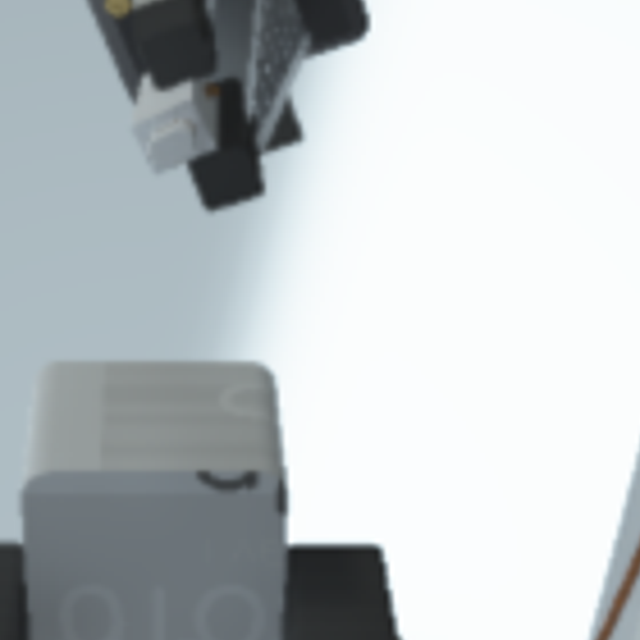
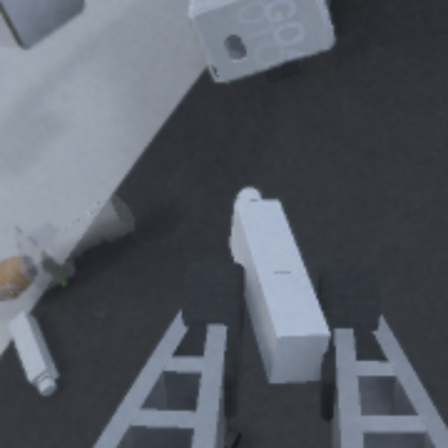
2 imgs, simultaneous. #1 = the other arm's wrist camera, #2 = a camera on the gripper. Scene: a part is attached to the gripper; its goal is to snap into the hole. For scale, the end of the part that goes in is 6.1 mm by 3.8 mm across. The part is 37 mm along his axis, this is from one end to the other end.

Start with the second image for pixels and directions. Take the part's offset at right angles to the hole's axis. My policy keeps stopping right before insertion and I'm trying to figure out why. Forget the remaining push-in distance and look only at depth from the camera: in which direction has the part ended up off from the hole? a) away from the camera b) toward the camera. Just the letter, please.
b
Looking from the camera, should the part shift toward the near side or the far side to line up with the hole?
Far side
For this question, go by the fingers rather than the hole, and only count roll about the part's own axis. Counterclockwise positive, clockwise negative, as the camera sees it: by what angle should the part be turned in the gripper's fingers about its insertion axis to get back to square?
7°
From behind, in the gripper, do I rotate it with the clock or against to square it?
against
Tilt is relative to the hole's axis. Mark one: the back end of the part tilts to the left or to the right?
right
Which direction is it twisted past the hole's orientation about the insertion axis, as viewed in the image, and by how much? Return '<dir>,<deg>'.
clockwise,27
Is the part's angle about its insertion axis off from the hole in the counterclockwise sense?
No.
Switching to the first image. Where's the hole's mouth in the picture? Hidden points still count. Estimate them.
[176, 431]
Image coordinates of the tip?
[171, 148]
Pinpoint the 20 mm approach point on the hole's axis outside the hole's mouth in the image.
[174, 309]
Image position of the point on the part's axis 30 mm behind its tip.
[179, 94]
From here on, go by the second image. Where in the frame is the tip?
[247, 203]
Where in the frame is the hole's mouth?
[235, 48]
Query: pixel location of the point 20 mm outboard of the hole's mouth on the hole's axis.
[234, 88]
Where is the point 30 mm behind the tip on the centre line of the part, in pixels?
[288, 325]
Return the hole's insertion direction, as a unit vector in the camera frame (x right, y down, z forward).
[-0.04, -0.63, 0.77]
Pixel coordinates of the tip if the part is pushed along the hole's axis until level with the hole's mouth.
[247, 44]
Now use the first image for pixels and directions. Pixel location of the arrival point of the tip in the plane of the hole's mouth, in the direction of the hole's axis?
[178, 459]
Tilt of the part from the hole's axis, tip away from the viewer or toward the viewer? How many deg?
toward, 10 degrees
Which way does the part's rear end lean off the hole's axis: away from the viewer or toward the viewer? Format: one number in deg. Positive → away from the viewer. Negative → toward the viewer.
10
